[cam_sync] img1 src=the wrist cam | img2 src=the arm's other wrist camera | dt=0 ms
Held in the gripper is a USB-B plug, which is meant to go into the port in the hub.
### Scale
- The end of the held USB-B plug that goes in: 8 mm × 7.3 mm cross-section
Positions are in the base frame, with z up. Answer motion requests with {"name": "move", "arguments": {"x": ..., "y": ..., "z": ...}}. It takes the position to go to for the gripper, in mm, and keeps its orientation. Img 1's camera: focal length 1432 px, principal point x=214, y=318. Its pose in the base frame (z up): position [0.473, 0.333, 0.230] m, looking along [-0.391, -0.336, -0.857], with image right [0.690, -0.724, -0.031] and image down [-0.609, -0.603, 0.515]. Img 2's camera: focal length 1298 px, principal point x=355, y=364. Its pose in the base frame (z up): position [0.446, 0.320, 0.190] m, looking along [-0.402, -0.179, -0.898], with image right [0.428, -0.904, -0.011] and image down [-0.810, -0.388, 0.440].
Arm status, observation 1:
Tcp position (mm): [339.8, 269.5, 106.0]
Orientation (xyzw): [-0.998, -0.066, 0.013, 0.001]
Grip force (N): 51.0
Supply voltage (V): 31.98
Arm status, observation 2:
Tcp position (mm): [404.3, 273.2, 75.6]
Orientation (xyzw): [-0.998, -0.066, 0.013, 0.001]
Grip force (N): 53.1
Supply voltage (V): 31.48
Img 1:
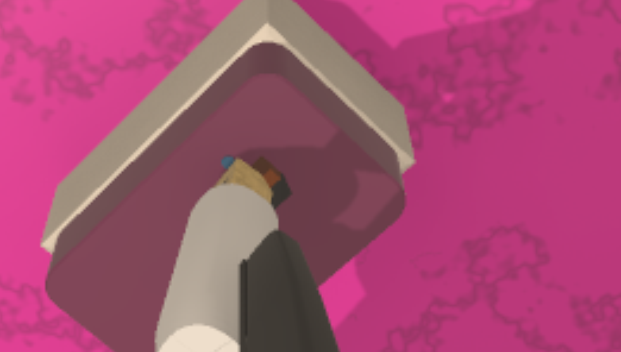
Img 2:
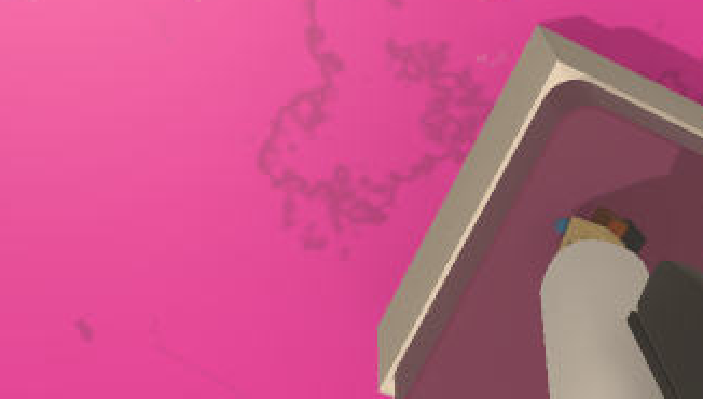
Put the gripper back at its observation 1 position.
{"name": "move", "arguments": {"x": 339.8, "y": 269.5, "z": 106.0}}
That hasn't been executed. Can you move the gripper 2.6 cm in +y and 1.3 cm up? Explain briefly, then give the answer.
Now at [404.3, 273.2, 75.6]
Move by [0.0, 26.0, 13.0]
x: 404.3 + 0.0 = 404.3
y: 273.2 + 26.0 = 299.2
z: 75.6 + 13.0 = 88.6
So: {"name": "move", "arguments": {"x": 404.3, "y": 299.2, "z": 88.6}}
